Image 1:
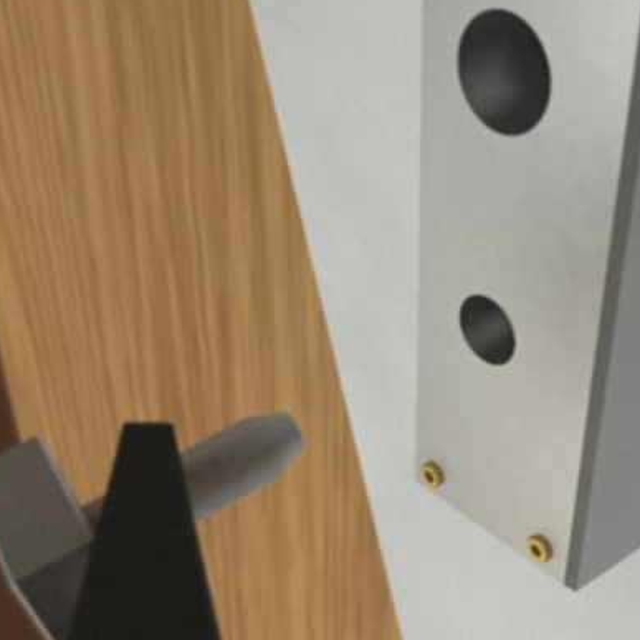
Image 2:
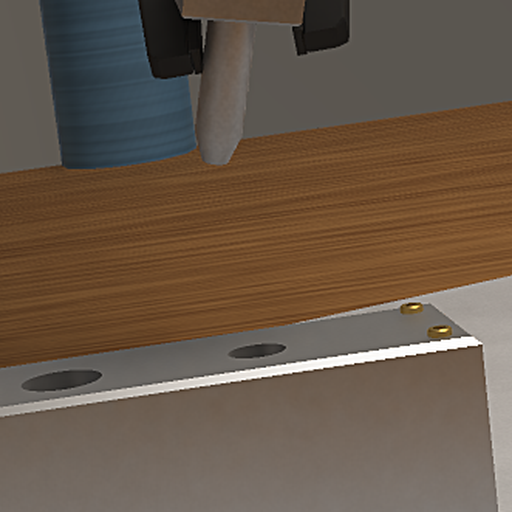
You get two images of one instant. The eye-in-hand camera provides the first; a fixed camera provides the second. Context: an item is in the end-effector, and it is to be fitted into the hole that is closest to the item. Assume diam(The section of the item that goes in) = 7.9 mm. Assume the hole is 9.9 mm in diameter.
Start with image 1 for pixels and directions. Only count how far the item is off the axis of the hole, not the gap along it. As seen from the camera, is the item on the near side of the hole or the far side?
near
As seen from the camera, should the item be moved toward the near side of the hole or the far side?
far
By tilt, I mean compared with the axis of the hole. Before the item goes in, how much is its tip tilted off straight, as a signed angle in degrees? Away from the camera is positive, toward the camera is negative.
-17°
